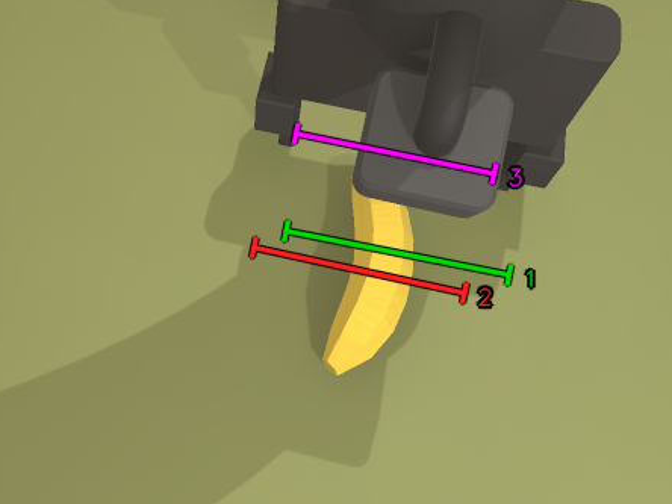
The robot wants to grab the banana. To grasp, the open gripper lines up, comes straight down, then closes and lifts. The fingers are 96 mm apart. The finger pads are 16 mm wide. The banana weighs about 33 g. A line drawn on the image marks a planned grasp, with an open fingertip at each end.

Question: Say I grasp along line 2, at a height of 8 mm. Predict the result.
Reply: It's held firmly, and lifts cleanly.
